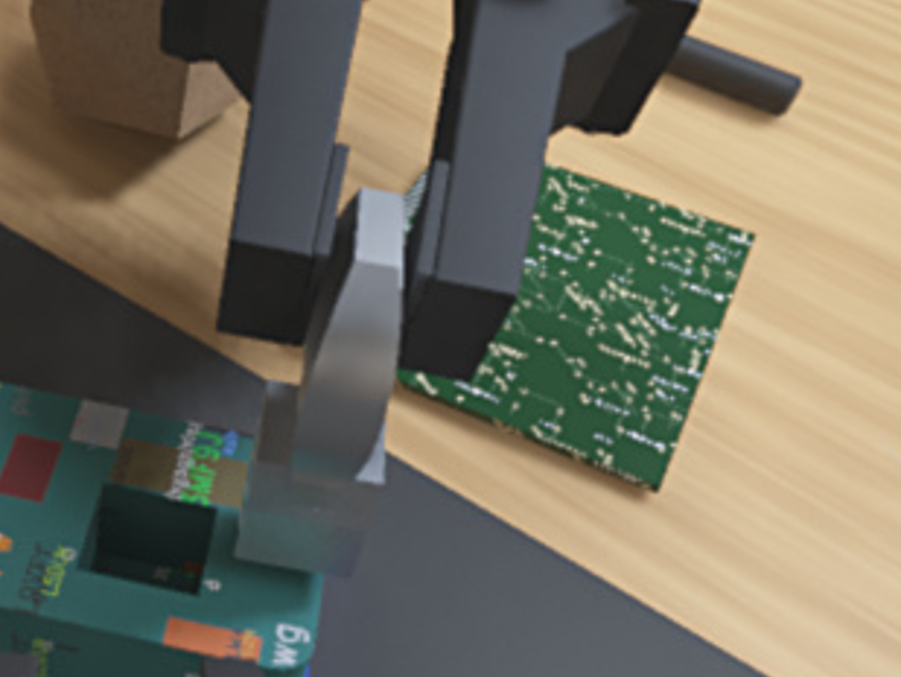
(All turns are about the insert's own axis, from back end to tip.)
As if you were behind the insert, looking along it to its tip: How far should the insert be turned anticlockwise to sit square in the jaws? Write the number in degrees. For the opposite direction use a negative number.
-2
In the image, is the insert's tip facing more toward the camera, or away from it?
Away
